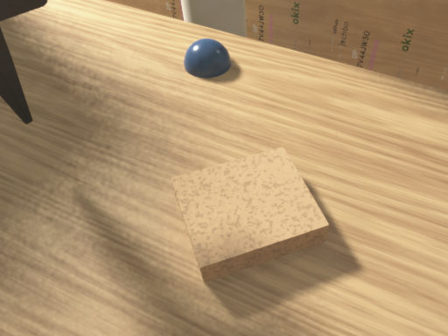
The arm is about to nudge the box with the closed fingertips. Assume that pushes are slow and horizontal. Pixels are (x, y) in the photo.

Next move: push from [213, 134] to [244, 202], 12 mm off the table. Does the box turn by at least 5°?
No
